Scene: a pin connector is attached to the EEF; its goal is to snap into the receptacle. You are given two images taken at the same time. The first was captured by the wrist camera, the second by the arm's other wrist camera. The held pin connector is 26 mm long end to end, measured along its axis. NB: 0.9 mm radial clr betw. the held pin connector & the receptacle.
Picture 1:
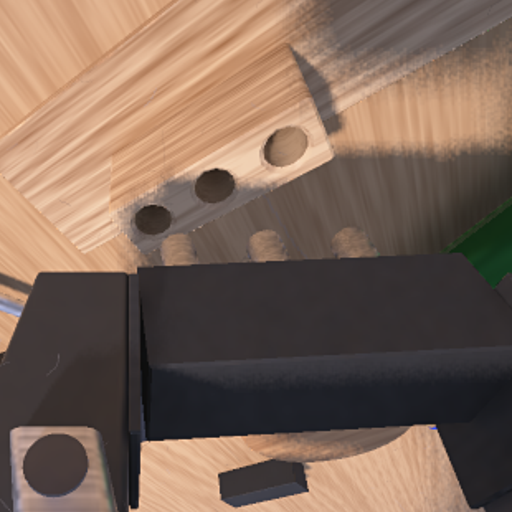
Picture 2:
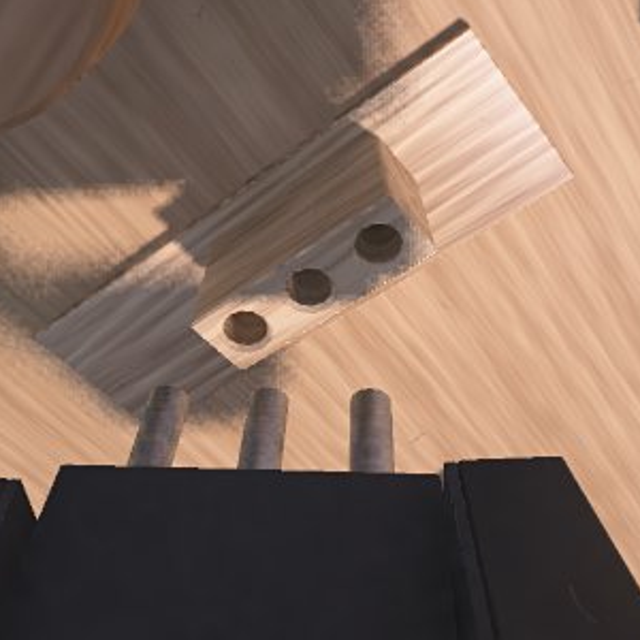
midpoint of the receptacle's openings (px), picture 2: (309, 291)
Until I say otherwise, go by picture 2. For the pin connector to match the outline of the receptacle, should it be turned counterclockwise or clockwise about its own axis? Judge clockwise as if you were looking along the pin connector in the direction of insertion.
counterclockwise
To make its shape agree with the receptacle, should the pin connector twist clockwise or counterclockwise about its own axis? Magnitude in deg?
35.0° counterclockwise
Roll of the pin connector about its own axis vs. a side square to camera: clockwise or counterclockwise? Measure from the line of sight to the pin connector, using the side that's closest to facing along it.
counterclockwise
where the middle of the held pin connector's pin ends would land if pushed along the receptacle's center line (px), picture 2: (277, 306)
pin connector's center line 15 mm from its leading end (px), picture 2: (248, 537)
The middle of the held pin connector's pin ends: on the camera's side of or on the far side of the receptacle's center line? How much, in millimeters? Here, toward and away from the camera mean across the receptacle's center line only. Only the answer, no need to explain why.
3.0 mm to the far side
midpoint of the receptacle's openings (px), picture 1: (215, 189)
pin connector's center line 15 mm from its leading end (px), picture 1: (295, 319)
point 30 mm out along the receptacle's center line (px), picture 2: (305, 500)
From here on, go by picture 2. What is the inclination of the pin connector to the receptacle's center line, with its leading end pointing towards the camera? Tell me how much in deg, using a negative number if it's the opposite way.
6.5
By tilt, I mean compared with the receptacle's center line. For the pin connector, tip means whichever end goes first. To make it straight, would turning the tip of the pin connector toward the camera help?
No
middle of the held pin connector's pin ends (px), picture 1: (263, 244)
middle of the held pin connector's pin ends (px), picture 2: (268, 399)
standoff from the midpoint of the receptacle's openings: 15.9 mm
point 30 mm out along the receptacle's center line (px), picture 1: (238, 334)
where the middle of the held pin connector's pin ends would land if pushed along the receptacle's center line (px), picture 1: (247, 176)
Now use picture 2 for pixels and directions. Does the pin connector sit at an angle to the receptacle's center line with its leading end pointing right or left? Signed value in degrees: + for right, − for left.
3.2
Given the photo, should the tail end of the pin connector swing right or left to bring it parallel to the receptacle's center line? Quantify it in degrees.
3.2° right
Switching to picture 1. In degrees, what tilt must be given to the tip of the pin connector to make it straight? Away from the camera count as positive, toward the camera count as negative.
-4.5°
